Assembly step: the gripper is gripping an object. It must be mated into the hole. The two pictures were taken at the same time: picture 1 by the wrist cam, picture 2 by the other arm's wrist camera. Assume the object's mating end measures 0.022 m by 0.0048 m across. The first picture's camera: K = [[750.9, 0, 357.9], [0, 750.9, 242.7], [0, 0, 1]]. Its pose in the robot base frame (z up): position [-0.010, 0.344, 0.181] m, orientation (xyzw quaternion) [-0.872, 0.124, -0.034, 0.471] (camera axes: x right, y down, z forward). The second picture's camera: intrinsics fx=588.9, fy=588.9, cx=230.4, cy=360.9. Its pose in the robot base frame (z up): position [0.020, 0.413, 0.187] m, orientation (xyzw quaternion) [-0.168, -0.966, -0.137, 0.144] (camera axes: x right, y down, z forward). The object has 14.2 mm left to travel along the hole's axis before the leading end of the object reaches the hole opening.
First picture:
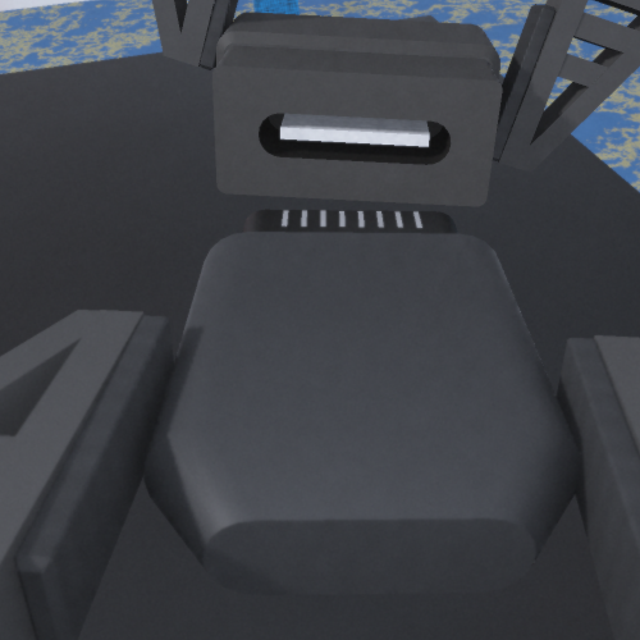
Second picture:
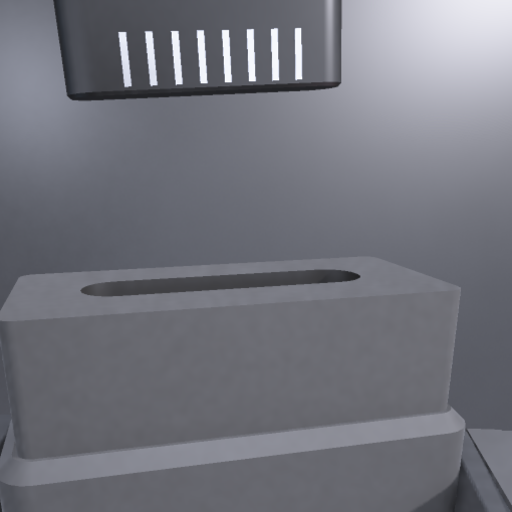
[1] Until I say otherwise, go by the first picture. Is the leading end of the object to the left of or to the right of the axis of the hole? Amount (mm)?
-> 0.0 mm
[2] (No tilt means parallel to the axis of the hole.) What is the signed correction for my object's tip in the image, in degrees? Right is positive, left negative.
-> 3°
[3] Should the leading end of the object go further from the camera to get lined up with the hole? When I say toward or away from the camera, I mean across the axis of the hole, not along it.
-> No
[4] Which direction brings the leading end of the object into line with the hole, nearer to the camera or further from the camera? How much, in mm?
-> 4.8 mm nearer
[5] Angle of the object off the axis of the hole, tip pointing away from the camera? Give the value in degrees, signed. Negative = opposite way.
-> 0
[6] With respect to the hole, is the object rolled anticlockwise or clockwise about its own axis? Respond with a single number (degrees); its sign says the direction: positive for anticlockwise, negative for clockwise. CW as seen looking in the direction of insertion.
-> +1
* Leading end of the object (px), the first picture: (350, 230)
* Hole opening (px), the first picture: (354, 139)
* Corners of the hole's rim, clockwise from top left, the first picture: (259, 112), (452, 122), (447, 165), (259, 156)
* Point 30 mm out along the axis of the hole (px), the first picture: (349, 266)
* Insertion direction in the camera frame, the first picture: [0.01, -0.47, 0.88]
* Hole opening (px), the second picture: (225, 281)
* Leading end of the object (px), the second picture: (209, 93)
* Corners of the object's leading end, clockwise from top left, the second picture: (69, 96), (349, 84), (325, 90), (69, 101)
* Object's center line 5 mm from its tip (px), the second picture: (204, 21)
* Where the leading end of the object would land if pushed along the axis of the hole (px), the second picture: (213, 271)
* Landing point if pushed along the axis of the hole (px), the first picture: (352, 176)
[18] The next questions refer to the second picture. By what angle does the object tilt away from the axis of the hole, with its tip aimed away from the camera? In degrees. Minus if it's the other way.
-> +1
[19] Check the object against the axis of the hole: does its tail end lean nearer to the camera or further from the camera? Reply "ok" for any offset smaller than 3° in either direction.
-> ok
